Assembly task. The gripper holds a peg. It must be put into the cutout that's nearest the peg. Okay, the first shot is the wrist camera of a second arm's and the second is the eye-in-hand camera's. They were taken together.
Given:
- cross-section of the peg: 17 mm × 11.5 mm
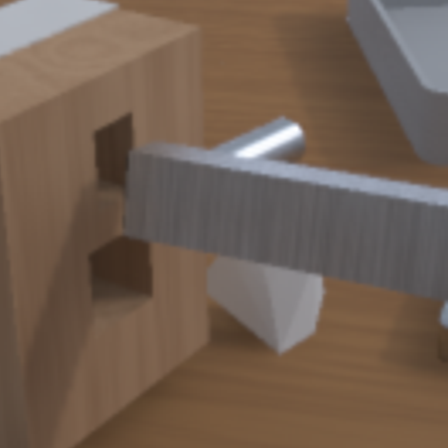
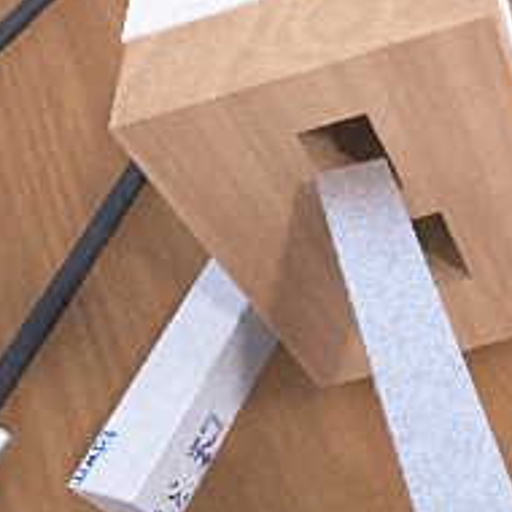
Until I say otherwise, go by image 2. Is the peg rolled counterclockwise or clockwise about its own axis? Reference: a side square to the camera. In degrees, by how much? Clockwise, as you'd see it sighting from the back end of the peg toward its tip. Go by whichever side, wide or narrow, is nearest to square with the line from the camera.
clockwise, 4°

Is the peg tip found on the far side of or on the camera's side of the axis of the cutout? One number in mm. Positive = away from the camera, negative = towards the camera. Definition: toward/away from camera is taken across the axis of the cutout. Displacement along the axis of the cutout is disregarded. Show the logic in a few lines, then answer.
Image 2: tip at (357, 201), cutout at (352, 162)
Image 1: tip at (135, 187), cutout at (115, 162)
Let g be the gap along the axis, d the offset away from image 2's camera, and s the offset to the right in image 2
s ≈ 0.6 mm
In image 2 it looks 6.4 mm out along the axis: 0.67 g + 0.75 d = 6.4
In image 1 it looks 3.6 mm across the axis (down is positive): 0.98 d - 0.18 s = 3.6
Solving: g = 5.3 mm, d = 3.8 mm
Answer: 3.8

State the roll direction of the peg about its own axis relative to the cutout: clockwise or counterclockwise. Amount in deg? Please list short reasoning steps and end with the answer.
Across its tip, its midline runs from (329, 208) to (385, 194)
Matched to the cutout, that would run from (331, 212) to (383, 190)
So it's rolled about 13° clockwise
Answer: clockwise, 13°

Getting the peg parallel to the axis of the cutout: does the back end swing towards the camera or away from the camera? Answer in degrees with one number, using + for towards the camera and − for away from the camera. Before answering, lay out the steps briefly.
If it were straight, the peg would be seen about 44° from end-on
It's seen about 41° from end-on
Its back end leans 44 - 41 = 3° towards the camera, so its tip points away from the camera
Answer: -3

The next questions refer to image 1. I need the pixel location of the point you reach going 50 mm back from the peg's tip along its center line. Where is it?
(378, 232)

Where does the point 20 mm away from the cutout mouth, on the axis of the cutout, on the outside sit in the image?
(196, 186)

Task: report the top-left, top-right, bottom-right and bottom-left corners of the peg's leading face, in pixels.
(126, 154), (148, 146), (143, 218), (122, 228)

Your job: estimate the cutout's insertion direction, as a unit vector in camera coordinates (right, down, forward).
[-0.80, -0.26, 0.53]

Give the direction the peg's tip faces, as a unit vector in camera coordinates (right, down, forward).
[-0.91, -0.18, 0.38]

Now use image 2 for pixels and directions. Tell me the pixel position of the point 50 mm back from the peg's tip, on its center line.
(438, 440)

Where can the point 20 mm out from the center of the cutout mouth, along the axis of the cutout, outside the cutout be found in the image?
(355, 250)

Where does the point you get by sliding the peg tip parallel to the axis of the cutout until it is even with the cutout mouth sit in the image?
(356, 179)

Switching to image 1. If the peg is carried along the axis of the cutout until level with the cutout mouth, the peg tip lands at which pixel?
(114, 180)
